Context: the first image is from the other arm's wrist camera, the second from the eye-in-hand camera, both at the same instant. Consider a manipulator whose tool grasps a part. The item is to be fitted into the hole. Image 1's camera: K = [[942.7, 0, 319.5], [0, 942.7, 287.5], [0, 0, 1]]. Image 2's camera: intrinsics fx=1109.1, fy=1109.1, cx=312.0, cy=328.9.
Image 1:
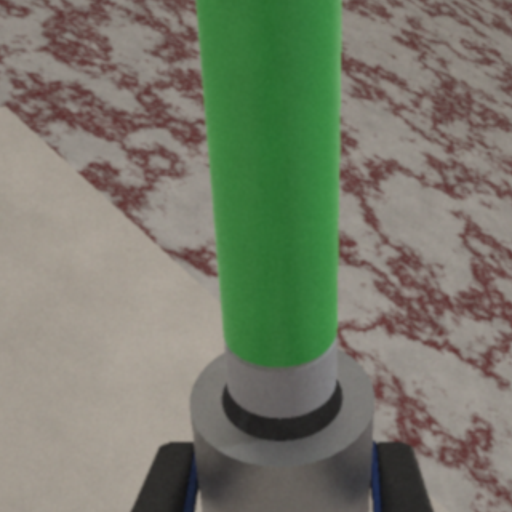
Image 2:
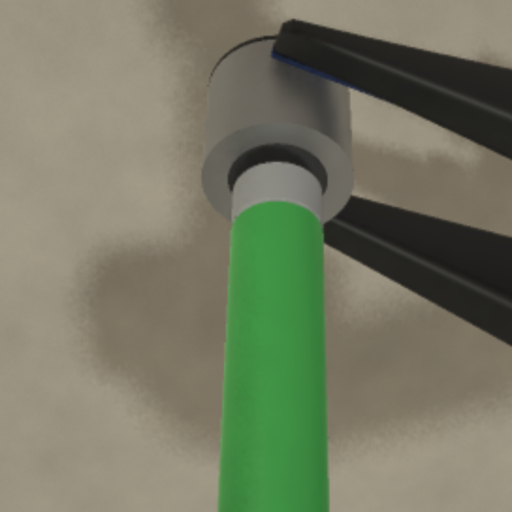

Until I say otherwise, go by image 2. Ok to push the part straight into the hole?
Yes. It's lined up and straight, so slide it straight in.

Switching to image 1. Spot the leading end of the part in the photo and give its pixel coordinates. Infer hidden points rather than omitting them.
(282, 383)

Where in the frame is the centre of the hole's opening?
(282, 396)

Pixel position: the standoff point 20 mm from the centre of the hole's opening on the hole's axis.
(279, 300)

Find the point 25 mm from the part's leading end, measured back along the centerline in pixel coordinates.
(277, 257)

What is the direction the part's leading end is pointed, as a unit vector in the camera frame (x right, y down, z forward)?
[0.00, 0.79, 0.61]

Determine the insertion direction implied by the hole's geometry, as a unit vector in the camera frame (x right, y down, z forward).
[0.00, 0.79, 0.61]

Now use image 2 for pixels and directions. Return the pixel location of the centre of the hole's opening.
(277, 181)

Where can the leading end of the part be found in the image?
(277, 191)

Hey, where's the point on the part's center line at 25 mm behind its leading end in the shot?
(276, 287)

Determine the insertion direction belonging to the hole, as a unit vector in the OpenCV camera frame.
[-0.01, -0.78, 0.63]

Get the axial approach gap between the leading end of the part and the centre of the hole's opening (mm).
3.0

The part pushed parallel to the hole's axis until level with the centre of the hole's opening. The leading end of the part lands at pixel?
(277, 181)

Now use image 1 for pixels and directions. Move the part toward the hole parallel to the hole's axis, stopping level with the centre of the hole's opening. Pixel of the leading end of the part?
(282, 396)
